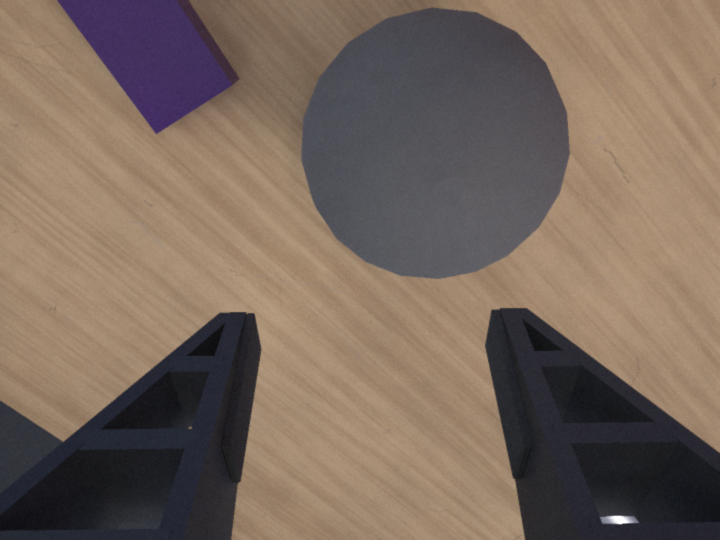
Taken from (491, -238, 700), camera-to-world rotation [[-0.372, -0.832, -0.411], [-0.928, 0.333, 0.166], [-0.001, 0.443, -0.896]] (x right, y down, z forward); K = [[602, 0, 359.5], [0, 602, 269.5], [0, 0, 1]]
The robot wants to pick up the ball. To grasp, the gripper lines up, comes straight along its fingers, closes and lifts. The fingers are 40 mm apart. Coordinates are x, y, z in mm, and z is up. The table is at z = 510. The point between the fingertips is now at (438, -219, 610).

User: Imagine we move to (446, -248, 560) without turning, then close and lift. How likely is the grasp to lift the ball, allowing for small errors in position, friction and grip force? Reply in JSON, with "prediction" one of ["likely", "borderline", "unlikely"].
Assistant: {"prediction": "unlikely"}
